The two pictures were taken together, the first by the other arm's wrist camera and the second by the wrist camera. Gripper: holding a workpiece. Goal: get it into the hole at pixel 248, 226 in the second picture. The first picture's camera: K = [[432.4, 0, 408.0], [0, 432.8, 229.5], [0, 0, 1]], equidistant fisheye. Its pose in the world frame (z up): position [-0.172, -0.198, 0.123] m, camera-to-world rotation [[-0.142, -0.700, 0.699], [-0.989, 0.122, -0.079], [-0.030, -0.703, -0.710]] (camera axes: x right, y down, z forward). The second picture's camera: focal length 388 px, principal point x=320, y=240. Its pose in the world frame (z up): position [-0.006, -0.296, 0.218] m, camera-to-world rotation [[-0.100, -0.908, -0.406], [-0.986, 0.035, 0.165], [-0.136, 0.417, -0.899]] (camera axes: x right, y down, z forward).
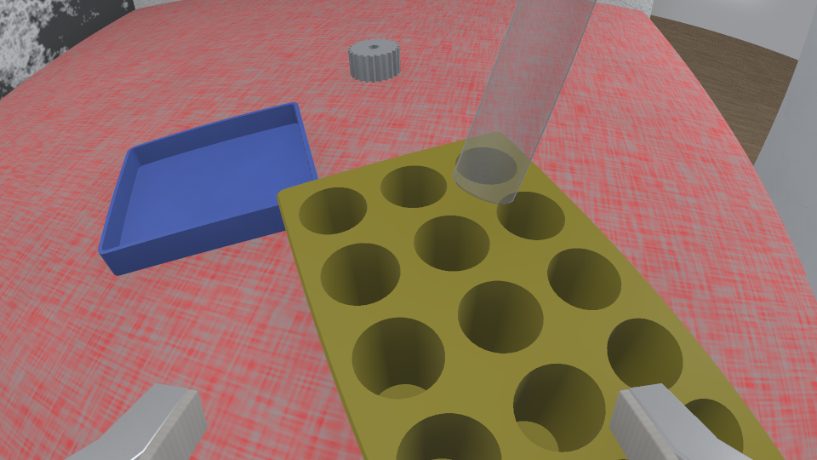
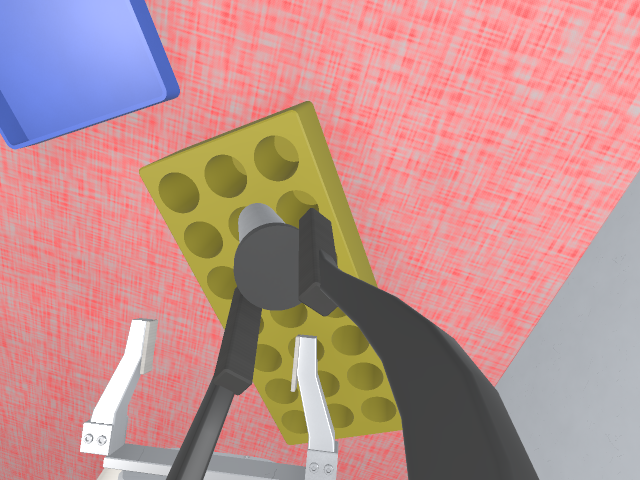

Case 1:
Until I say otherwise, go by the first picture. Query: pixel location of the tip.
x=482, y=189
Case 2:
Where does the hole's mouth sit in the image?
x=451, y=241
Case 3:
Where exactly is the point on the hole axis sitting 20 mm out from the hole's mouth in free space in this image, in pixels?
x=454, y=192
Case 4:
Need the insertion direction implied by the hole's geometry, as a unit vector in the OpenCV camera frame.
[0.03, 0.70, 0.71]
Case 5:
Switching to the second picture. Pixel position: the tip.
x=257, y=222
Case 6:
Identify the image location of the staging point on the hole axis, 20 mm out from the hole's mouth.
x=237, y=241
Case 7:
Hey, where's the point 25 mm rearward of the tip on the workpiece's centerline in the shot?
x=261, y=229
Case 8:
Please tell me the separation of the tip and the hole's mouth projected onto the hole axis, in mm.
13.5
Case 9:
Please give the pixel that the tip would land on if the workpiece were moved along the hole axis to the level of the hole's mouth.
x=264, y=212
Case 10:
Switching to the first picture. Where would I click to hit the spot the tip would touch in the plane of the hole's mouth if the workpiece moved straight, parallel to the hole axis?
x=478, y=221
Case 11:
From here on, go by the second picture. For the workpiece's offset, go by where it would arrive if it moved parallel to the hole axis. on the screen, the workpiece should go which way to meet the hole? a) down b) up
a
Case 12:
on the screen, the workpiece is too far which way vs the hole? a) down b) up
b
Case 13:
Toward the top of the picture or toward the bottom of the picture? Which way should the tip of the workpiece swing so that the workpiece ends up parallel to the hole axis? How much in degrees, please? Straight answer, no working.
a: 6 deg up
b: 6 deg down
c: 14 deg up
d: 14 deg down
c
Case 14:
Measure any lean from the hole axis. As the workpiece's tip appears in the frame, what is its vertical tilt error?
Tip tilted down
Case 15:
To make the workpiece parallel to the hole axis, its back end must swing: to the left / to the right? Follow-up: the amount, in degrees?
20 deg left
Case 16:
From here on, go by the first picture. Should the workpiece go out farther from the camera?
No
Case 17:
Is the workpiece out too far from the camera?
Yes
